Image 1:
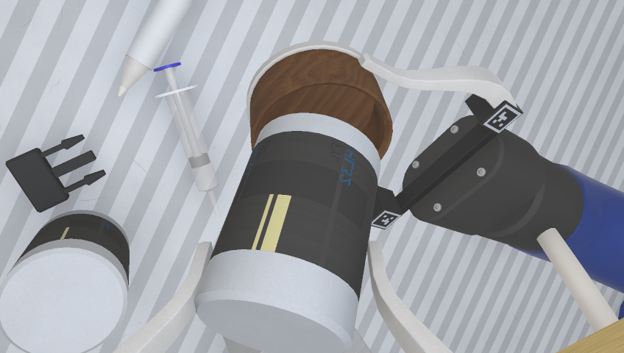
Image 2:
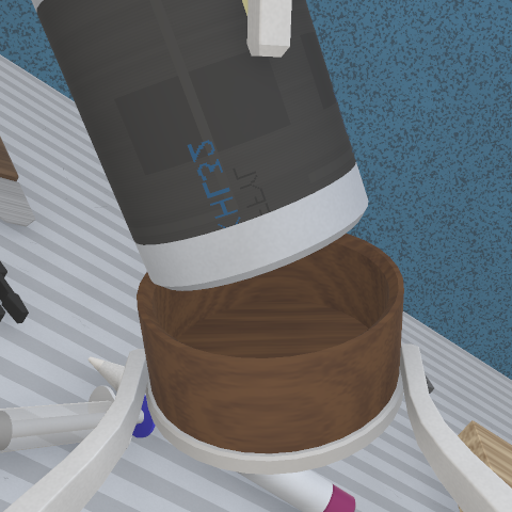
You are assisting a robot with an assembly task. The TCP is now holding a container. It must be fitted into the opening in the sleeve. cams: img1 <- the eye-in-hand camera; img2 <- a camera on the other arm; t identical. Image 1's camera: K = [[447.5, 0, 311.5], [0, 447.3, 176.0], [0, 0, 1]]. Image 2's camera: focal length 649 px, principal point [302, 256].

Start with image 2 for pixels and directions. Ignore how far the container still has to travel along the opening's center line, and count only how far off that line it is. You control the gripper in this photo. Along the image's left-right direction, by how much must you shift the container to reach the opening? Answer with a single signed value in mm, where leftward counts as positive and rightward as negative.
-2 mm

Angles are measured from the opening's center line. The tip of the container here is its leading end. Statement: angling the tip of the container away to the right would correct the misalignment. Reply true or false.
false

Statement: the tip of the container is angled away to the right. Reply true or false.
true

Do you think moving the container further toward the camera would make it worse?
No

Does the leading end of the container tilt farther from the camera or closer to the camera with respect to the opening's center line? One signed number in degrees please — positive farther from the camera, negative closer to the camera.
-13

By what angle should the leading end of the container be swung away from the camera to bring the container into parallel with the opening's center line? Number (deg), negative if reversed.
+13
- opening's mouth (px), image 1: [322, 141]
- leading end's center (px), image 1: [318, 155]
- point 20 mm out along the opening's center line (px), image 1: [329, 172]
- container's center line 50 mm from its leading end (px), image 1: [290, 257]
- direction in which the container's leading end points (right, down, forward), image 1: [0.21, -0.78, 0.59]
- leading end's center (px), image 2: [261, 243]
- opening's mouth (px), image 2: [271, 280]
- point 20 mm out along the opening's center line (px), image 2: [266, 205]
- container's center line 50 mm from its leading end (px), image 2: [184, 34]
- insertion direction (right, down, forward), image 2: [0.02, 0.88, 0.47]
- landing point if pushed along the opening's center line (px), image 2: [263, 275]
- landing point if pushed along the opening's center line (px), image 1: [315, 141]

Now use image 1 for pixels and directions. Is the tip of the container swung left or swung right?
It's swung right.

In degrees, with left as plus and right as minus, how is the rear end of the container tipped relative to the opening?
+20°
